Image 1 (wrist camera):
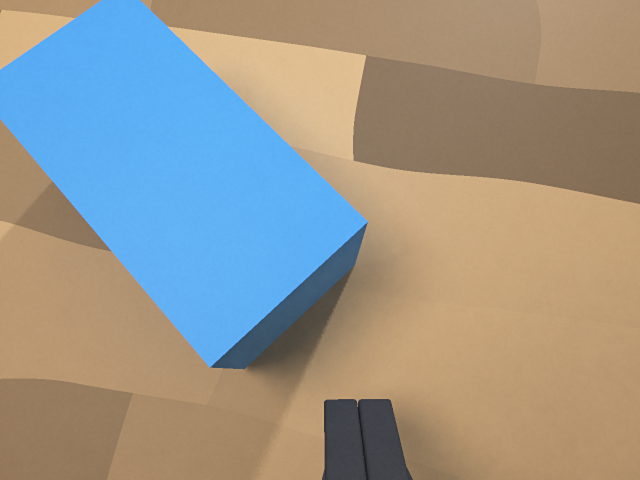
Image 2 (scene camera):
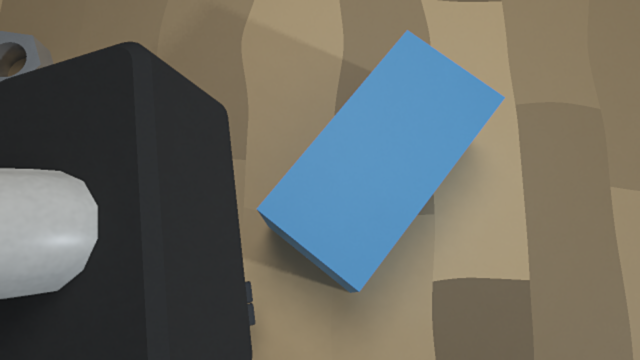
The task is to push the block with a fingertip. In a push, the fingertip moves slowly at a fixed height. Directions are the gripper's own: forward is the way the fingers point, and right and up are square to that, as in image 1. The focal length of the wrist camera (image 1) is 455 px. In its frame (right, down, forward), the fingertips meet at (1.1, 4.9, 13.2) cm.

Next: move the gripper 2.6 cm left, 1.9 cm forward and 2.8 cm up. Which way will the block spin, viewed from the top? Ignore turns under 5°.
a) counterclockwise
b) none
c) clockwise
b

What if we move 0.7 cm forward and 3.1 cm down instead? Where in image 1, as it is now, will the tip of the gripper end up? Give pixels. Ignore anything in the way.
(354, 476)

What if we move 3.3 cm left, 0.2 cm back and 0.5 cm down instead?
(244, 429)
